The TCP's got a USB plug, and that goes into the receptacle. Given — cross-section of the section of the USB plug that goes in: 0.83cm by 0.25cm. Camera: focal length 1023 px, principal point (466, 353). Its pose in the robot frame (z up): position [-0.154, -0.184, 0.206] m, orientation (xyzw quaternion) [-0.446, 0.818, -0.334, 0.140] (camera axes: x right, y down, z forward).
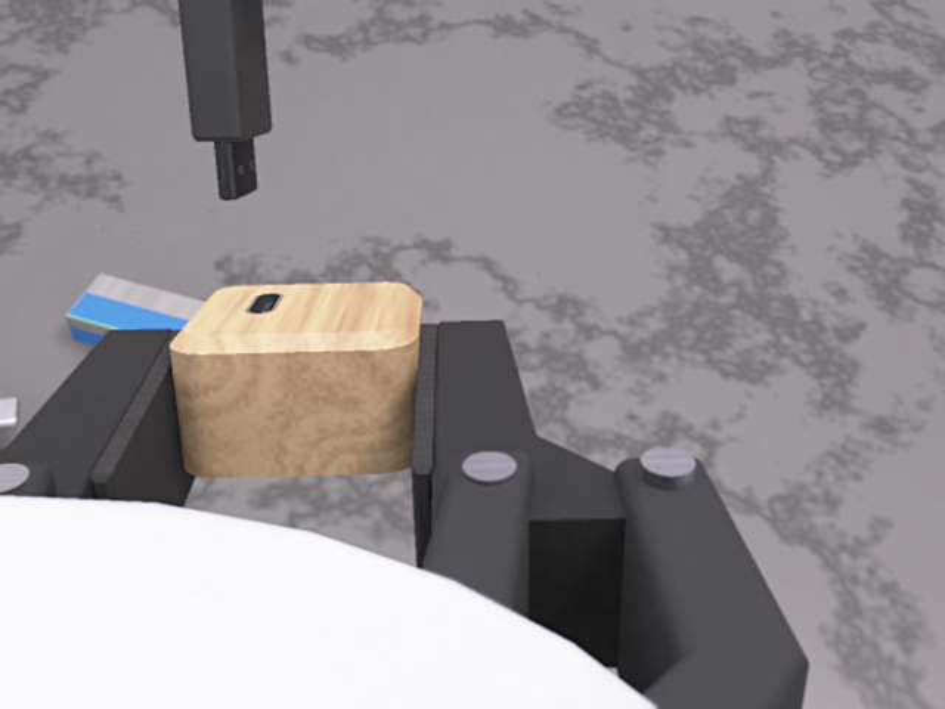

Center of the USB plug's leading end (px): (239, 194)
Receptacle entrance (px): (264, 303)
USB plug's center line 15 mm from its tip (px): (227, 67)
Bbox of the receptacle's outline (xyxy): [248, 294, 280, 313]
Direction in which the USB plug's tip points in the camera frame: [0.02, 0.95, 0.31]
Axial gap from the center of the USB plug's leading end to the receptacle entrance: 11.6 mm
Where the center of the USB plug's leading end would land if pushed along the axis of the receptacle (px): (247, 287)
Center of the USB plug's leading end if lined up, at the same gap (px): (256, 205)
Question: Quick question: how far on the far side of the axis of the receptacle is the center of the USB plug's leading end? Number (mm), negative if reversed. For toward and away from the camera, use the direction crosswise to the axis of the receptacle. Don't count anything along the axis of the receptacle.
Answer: 8.2
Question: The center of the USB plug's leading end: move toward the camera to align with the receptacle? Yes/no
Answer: Yes
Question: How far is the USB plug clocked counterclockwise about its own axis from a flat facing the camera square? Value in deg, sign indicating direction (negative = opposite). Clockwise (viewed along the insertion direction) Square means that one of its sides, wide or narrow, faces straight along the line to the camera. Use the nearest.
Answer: -22.3
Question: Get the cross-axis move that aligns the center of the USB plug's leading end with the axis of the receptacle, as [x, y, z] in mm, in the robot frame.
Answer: [-7.3, 1.0, 4.0]
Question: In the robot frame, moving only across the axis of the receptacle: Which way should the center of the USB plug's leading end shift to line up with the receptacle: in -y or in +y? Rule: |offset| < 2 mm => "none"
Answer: none
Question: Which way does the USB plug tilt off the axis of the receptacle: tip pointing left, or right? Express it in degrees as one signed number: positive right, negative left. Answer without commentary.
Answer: -0.2
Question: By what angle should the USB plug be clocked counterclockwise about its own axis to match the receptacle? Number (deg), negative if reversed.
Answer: 10.1
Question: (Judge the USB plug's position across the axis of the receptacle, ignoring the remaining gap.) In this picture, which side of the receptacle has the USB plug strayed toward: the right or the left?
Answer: It has strayed toward the left.
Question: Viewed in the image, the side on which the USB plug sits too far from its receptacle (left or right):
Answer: Left
